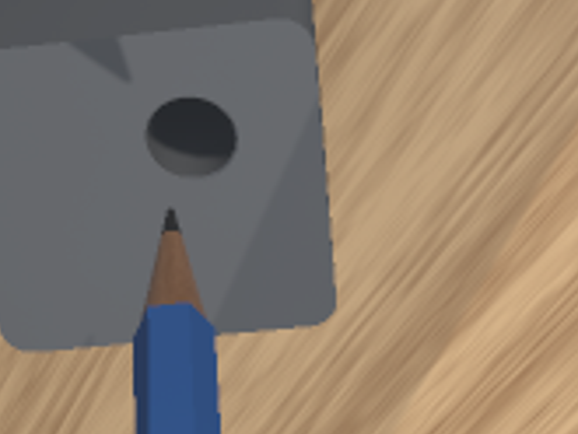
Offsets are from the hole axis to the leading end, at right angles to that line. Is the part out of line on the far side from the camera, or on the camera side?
On the camera side, 1 mm.
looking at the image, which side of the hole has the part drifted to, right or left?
left
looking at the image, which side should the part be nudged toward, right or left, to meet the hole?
right
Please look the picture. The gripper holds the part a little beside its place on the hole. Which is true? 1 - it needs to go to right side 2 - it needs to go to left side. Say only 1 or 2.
1
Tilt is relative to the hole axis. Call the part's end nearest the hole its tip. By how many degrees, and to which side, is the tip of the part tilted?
3° to the left
